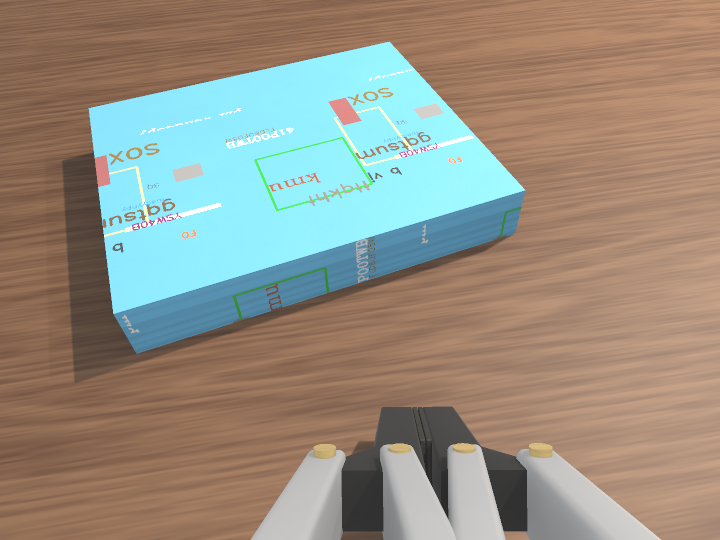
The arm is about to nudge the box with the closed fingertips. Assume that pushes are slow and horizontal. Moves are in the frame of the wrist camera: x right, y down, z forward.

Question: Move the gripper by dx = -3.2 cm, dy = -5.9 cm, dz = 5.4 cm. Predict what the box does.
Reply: It slides along with almost no turn.
